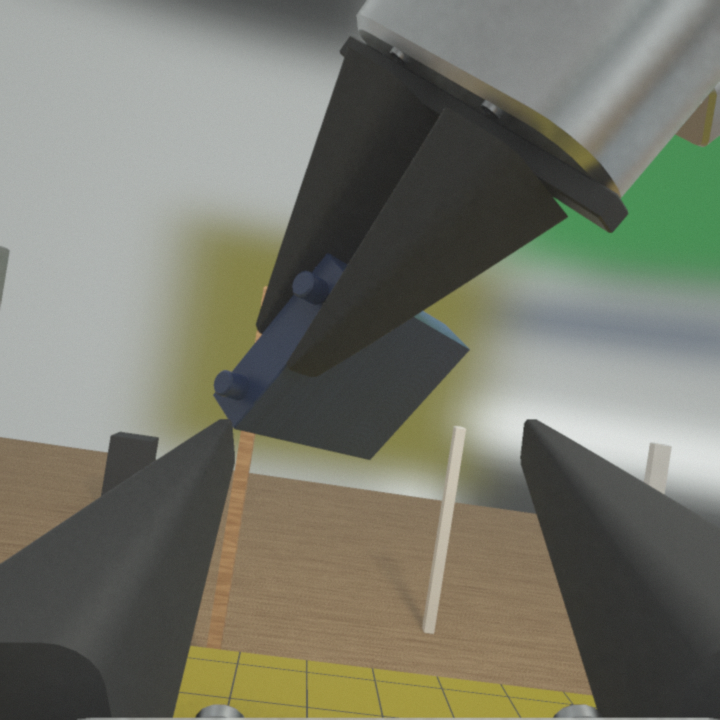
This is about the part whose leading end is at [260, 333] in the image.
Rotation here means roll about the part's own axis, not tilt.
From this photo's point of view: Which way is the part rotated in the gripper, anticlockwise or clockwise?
clockwise
